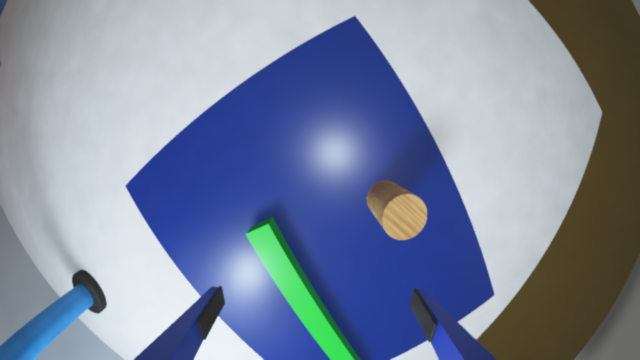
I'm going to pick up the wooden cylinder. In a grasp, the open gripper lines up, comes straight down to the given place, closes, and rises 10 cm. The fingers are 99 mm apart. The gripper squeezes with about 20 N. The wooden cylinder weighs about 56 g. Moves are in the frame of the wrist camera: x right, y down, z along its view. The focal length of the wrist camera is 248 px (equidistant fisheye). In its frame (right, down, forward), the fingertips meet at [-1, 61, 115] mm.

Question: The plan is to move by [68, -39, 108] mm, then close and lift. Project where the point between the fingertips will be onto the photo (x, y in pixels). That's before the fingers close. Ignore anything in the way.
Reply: [391, 204]

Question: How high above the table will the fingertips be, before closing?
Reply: 47 mm

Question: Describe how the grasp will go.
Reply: It's held firmly, and lifts cleanly.

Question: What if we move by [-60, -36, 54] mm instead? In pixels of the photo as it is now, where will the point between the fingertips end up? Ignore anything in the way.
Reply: [234, 215]

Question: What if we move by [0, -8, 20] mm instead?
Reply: [317, 273]

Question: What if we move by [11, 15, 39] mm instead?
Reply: [334, 293]

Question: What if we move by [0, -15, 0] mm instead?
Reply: [317, 274]
